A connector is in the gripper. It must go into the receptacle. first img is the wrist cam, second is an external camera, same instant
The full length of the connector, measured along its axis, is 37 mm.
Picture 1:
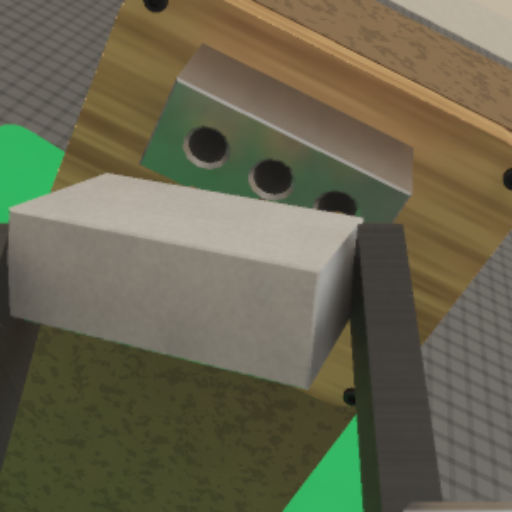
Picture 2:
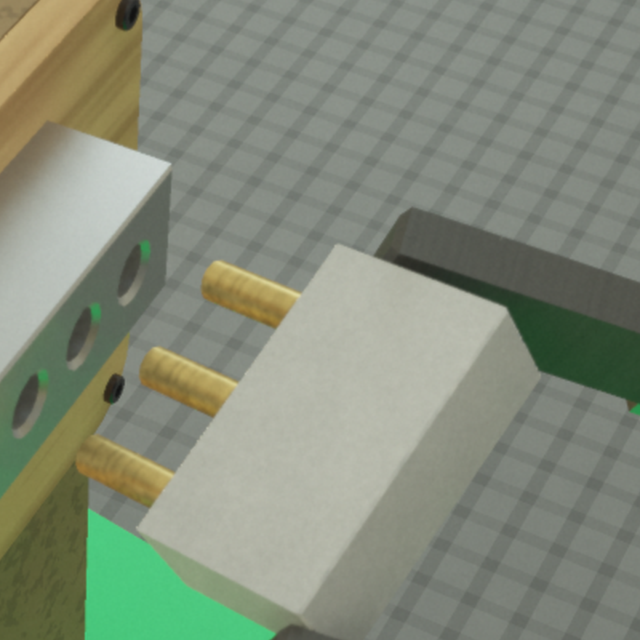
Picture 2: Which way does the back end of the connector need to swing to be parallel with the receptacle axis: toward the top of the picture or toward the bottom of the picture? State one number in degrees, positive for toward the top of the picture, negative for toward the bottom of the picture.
3
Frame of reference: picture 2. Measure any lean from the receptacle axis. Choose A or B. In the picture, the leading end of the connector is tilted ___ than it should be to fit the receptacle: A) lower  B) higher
B
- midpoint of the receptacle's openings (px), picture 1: (271, 179)
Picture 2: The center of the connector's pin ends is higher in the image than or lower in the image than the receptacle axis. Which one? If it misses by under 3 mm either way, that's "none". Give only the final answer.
none
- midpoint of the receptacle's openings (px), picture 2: (83, 336)
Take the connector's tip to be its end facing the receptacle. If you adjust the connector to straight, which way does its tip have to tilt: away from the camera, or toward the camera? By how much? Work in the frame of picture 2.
Toward the camera, 20 degrees
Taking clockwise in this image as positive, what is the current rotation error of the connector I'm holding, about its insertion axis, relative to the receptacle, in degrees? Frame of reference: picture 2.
-24°
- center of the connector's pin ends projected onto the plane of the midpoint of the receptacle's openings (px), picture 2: (85, 340)
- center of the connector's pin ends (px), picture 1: (262, 213)
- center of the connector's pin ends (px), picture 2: (153, 366)
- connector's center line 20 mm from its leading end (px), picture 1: (212, 249)
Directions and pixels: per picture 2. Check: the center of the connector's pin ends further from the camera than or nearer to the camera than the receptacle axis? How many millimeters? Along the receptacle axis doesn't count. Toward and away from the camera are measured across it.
0.9 mm further
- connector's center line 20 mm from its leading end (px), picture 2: (292, 430)
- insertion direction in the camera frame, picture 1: [0.15, -0.42, 0.89]
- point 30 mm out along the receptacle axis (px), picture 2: (332, 432)
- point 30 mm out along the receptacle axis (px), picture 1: (231, 297)
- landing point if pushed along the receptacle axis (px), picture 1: (271, 184)
